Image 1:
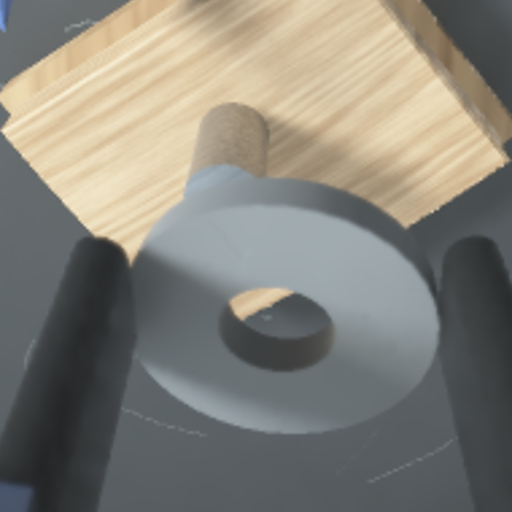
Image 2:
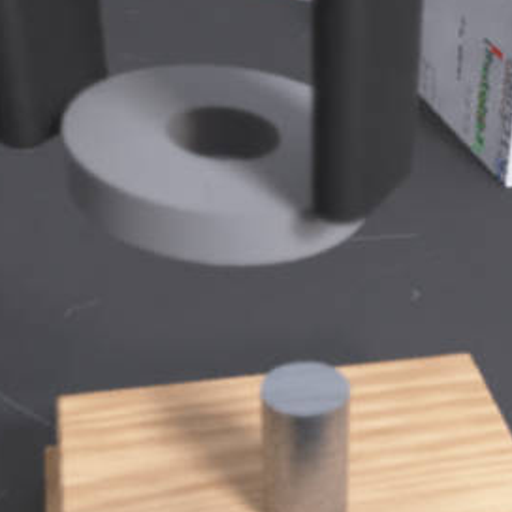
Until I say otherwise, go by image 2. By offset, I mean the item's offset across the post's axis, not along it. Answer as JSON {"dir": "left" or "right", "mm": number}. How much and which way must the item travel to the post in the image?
{"dir": "right", "mm": 9.9}
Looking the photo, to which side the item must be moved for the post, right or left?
Right
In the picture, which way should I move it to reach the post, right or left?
right
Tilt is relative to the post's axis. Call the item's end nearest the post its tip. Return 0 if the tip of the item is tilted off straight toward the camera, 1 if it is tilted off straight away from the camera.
1
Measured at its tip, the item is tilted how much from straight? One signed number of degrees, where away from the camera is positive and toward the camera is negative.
+3°
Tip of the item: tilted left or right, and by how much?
Left by 6°
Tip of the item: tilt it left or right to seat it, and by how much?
Right by 6°
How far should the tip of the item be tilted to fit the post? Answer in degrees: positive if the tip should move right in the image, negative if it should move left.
+6°
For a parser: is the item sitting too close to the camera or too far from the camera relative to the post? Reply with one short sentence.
It is too far from the camera.
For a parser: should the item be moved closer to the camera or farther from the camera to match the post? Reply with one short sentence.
It should be moved closer to the camera.
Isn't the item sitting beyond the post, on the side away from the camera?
Yes
